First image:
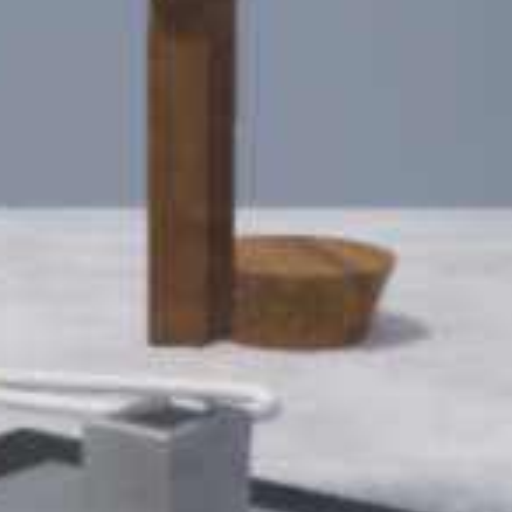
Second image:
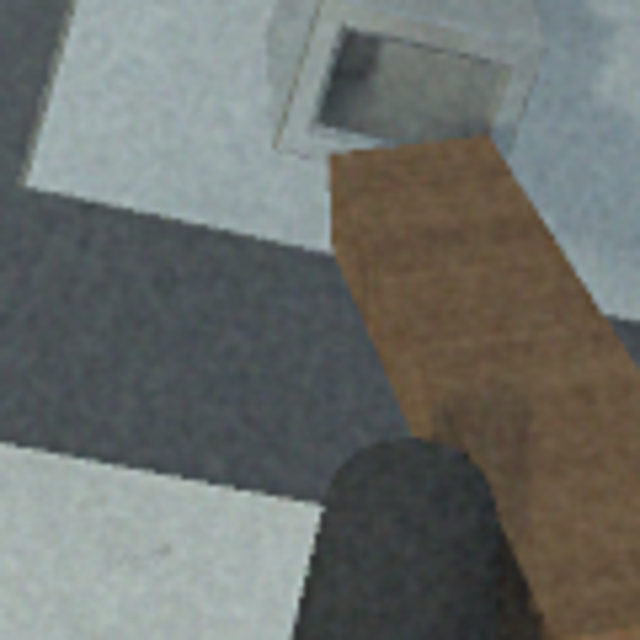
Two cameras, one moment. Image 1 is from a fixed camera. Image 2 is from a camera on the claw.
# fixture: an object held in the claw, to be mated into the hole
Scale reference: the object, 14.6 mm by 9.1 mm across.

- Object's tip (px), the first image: (190, 343)
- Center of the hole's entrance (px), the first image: (168, 413)
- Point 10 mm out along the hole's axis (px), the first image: (169, 349)
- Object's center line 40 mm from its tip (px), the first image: (192, 72)
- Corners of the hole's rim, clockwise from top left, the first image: (112, 417), (171, 398), (223, 409), (164, 428)
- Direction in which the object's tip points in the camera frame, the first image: [-0.01, 0.97, 0.24]
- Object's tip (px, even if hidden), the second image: (409, 188)
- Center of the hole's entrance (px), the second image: (410, 99)
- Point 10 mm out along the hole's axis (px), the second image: (418, 144)
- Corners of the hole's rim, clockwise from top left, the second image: (345, 33), (503, 71), (472, 164), (316, 127)
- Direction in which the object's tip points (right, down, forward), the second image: [-0.28, -0.27, 0.92]
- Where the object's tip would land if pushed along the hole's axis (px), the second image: (400, 135)
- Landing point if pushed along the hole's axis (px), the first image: (188, 417)
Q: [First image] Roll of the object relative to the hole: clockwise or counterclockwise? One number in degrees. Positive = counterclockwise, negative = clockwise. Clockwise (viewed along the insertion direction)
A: 18.1
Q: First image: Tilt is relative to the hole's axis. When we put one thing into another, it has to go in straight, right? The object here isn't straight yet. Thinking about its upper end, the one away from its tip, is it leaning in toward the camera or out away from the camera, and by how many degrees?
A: Out away from the camera, 7.7 degrees.
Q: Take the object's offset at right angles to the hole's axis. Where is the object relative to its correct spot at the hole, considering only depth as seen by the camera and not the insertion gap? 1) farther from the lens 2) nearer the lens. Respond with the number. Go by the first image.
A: 2
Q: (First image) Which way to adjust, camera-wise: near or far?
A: Far.
